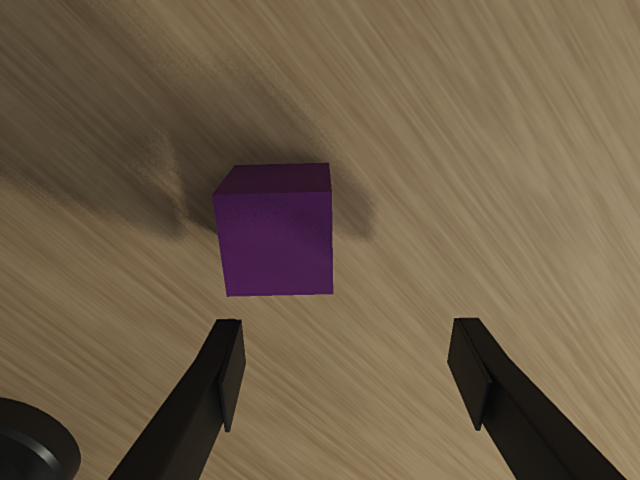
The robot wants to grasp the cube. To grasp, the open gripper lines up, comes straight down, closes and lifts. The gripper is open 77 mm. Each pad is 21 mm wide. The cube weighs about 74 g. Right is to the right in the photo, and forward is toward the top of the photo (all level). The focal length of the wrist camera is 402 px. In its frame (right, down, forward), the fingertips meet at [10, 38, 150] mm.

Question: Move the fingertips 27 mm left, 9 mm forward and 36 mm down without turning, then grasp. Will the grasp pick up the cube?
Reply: Yes.

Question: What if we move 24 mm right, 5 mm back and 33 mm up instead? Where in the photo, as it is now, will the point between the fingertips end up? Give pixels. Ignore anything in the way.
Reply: [433, 423]

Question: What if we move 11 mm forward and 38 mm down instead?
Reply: [342, 267]

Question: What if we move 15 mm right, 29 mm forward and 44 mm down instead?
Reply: [376, 225]

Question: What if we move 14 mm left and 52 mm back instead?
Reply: [310, 438]
